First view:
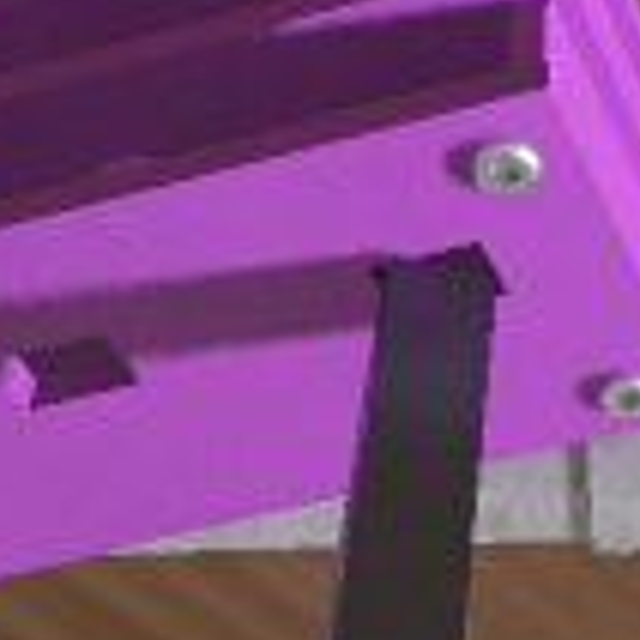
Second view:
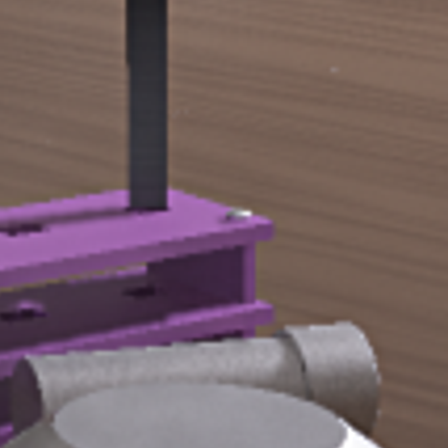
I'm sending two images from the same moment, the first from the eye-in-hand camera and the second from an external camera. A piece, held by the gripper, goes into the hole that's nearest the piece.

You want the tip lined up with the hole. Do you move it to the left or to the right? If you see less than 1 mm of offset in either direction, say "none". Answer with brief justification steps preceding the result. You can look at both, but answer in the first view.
Tip at (439, 283), hole at (439, 281)
Gap along the axis ≈ 0.3 mm
Pushed straight in, it lands at (439, 281)
Its miss has a component of 0.3 px to the right
Scale that way ≈ 12.79 px/mm
Offset = 0.3 / 12.79 = 0.0 mm
So: none
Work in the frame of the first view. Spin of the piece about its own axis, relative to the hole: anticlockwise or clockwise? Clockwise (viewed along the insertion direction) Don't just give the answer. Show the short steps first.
Across its tip, its midline runs from (394, 272) to (483, 294)
Matched to the hole, that would run from (397, 294) to (481, 273)
So it's rolled about 38° clockwise
So: Clockwise
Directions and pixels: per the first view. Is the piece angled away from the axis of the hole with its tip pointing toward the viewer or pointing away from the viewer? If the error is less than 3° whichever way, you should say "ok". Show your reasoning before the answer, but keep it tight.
If it were straight, the piece would be seen about 45° from end-on
It's seen about 43° from end-on
Its rear end leans 45 - 43 = 2° toward the viewer, so its tip points away from the viewer
So: ok
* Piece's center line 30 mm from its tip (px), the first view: (400, 580)
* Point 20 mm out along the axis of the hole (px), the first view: (417, 475)
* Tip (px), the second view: (147, 207)
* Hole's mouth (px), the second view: (147, 208)
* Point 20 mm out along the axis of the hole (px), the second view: (149, 112)
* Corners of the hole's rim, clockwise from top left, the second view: (120, 208), (155, 202), (174, 208), (139, 214)
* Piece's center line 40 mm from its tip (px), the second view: (146, 13)
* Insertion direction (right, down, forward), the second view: [-0.02, 1.00, 0.00]
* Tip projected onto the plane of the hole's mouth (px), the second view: (147, 208)
